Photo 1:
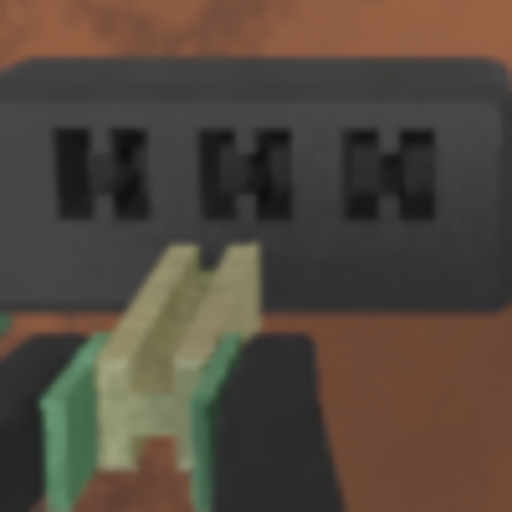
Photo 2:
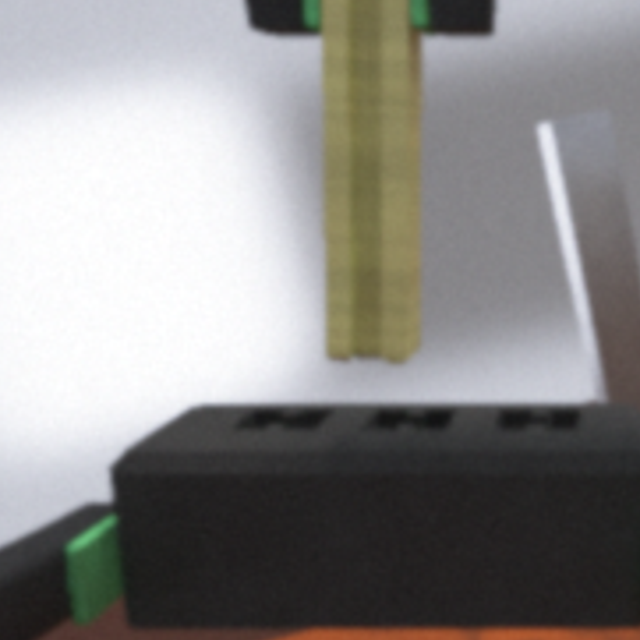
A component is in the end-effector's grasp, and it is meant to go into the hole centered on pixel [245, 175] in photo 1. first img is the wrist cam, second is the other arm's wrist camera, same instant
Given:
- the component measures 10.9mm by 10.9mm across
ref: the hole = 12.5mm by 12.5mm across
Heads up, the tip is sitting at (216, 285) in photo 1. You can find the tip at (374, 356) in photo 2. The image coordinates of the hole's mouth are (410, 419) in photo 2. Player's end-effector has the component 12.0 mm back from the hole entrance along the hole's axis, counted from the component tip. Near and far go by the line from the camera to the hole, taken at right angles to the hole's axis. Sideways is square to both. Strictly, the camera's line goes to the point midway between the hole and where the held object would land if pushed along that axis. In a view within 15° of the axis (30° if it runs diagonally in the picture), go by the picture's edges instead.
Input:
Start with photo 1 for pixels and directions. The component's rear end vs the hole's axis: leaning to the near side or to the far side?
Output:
near side

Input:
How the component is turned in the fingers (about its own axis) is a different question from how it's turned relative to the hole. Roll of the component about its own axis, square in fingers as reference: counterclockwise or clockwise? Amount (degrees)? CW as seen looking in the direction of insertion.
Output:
0°

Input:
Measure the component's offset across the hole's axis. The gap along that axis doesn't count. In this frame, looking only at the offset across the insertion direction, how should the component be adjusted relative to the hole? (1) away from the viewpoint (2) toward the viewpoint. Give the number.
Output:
2

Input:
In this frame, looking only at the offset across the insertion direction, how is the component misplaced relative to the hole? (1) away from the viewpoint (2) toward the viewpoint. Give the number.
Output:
1
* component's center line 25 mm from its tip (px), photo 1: (191, 336)
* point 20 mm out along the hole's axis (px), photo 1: (223, 208)
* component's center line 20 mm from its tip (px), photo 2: (374, 211)
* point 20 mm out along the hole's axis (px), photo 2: (404, 287)
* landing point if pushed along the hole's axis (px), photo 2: (379, 439)
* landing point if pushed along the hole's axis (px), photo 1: (230, 261)
